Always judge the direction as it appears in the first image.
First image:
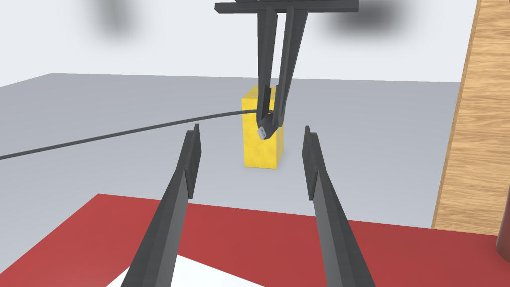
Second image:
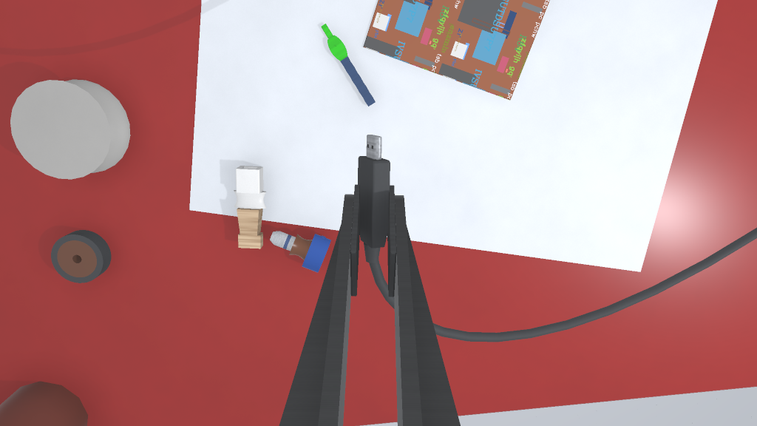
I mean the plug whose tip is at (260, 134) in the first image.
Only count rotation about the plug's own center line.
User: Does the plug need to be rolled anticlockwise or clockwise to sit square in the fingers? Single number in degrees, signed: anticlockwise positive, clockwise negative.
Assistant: -23
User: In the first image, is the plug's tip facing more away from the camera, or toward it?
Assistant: toward
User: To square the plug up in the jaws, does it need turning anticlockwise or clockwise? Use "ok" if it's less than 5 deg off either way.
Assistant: clockwise
